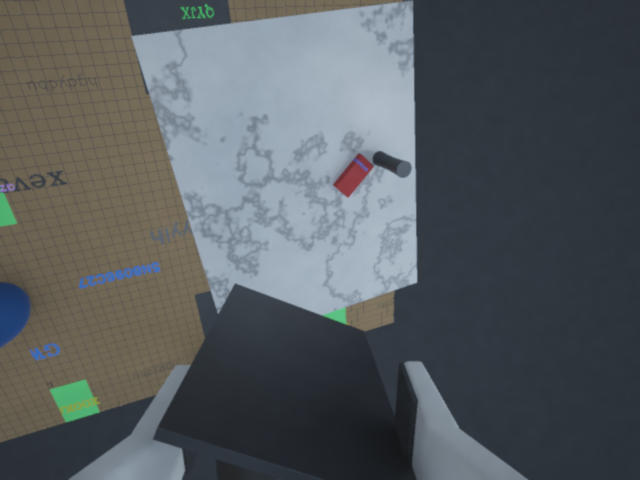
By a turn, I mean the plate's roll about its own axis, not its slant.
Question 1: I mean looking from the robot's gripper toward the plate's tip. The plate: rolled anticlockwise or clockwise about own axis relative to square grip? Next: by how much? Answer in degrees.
clockwise, 22.6°
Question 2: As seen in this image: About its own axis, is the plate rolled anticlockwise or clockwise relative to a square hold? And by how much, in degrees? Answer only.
clockwise, 22.6°
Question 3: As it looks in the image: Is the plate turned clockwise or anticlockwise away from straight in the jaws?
clockwise
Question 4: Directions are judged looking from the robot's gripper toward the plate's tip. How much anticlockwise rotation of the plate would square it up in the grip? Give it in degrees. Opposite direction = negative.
22.6
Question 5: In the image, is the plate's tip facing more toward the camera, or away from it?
away
